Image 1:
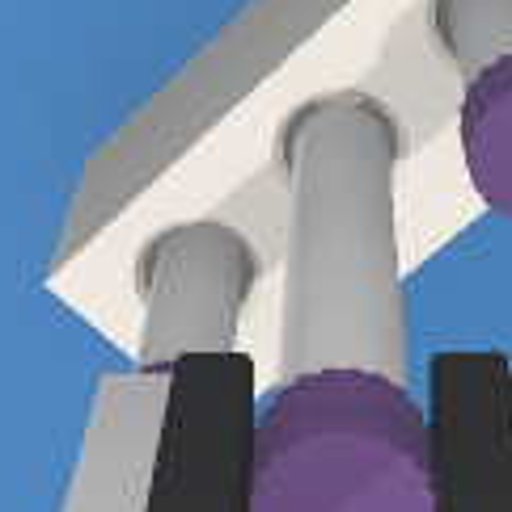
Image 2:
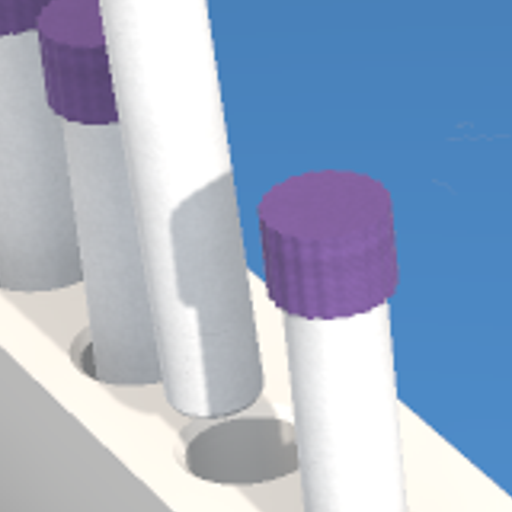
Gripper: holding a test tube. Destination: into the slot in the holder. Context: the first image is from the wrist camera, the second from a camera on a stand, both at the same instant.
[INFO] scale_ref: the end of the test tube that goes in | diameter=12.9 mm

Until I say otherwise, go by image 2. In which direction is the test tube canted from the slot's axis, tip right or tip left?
Right
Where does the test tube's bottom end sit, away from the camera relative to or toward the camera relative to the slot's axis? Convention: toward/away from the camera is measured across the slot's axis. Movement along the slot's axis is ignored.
Away
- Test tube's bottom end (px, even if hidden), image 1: (341, 149)
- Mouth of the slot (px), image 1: (340, 152)
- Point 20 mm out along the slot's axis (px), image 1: (341, 210)
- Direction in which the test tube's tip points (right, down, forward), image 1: [-0.01, -0.52, 0.85]
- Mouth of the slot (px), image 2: (247, 443)
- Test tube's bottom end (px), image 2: (215, 394)
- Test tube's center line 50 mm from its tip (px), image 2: (161, 53)
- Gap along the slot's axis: 7.2 mm
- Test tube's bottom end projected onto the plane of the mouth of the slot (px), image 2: (221, 441)
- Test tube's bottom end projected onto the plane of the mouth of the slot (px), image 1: (341, 129)
